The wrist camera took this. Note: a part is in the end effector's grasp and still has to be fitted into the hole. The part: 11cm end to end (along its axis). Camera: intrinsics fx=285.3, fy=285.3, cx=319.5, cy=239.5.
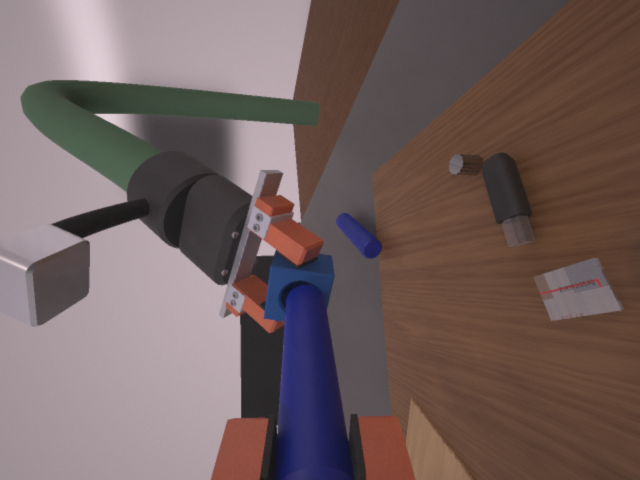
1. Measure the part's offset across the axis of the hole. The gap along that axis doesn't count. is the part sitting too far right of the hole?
yes

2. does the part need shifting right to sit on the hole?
no

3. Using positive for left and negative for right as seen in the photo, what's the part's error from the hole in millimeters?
-3.7 mm

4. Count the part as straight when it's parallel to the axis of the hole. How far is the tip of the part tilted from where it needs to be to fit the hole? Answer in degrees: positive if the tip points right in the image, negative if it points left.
-3°

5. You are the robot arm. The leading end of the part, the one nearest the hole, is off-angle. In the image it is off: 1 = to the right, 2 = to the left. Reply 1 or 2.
2
